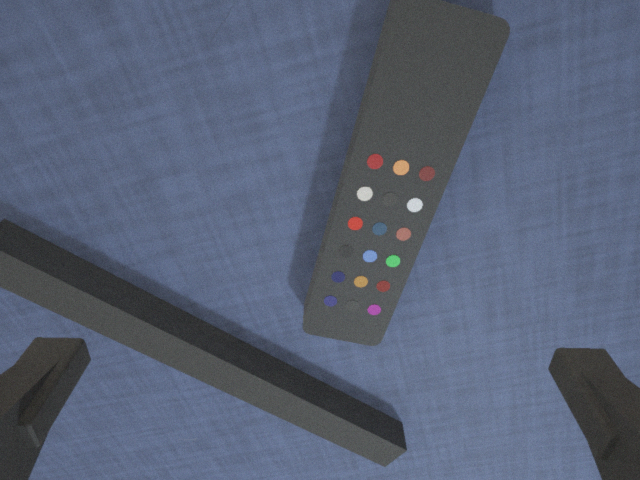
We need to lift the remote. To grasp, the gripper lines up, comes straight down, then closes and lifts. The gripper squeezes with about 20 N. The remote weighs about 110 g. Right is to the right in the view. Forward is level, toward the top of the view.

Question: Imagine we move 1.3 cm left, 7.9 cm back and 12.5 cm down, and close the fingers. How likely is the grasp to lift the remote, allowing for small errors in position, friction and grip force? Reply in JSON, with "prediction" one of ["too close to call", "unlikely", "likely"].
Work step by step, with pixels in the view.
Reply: Open fingertips: (205, 288) and (390, 292)
Their height above the table: 1.2 cm
Way in: a finger hits the remote at (393, 295).
Answer: {"prediction": "unlikely"}
